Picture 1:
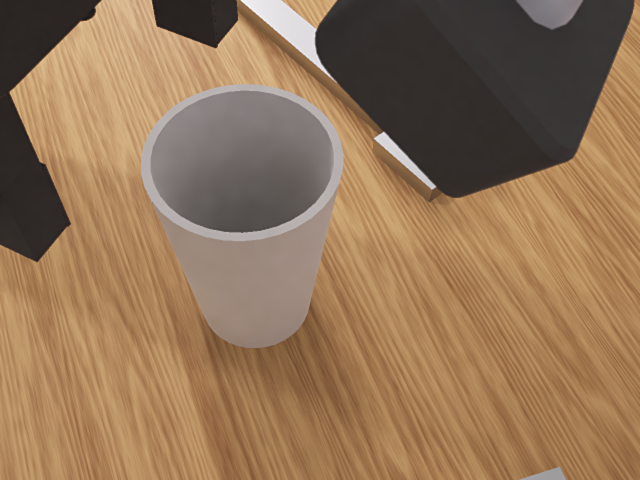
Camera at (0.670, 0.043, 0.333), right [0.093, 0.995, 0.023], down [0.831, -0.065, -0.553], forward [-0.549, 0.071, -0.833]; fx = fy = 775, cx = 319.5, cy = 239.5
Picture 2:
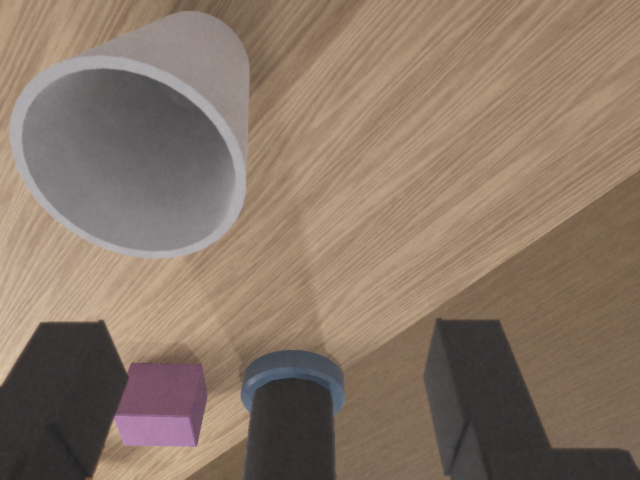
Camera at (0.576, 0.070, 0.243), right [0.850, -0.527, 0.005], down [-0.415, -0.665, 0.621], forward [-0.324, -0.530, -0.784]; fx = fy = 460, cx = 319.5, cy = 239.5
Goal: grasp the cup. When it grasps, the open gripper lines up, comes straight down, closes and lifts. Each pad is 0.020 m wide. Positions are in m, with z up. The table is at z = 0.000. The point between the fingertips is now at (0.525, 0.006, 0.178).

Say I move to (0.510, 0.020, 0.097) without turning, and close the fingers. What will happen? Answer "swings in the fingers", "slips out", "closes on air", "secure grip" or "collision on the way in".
secure grip

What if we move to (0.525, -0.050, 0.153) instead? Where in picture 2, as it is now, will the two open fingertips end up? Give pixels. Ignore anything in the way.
(274, 379) and (482, 378)
